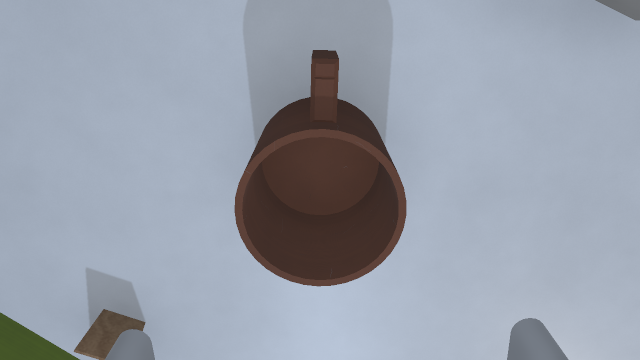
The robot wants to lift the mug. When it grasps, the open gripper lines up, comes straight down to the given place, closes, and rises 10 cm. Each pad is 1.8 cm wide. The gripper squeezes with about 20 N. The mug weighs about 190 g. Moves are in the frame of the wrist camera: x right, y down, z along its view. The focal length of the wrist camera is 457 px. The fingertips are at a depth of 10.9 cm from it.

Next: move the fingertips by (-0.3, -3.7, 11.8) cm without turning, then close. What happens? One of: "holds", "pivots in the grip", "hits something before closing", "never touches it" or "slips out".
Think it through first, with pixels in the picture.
Open fingertips: (234, 190) and (402, 185)
Their height above the table: 5.4 cm
Way in: clear.
The fingers overlap it by 2.3 cm from their tips.
Width at the pads: 7.6 cm
Once gripped, the pads press on it head-on.
Weight: about 190 g
Center of mass: (320, 167), 0.4 cm horizontally from the middle of where it's gripped
The pads can hold that.
Answer: holds

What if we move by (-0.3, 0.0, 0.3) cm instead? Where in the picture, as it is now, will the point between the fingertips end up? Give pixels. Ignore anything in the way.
(316, 347)

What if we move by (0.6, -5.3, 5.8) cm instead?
(343, 147)
